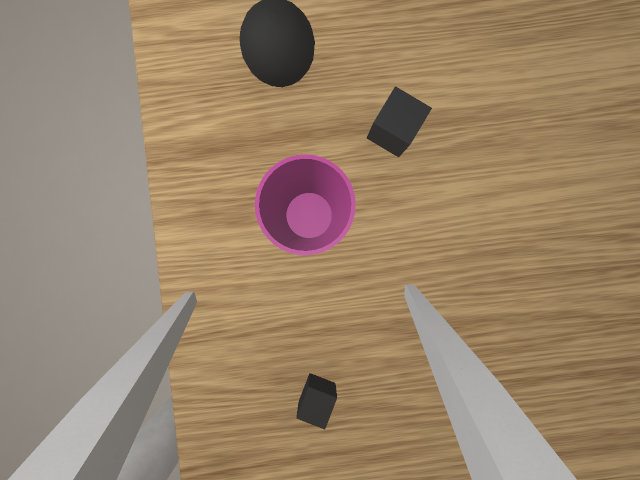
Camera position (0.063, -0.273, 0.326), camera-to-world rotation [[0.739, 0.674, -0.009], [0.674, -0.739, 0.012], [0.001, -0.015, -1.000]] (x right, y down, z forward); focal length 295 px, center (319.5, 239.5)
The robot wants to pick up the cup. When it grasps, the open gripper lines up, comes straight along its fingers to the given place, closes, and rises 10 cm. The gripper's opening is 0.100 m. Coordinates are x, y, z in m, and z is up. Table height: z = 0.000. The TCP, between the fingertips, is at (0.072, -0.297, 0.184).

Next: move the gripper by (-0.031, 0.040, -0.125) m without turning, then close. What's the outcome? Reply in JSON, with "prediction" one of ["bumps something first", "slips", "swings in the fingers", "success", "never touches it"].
{"prediction": "success"}

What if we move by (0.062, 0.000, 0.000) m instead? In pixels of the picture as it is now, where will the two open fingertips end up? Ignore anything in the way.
(291, 384) and (501, 377)

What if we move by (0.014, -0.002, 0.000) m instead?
(215, 319) and (424, 312)
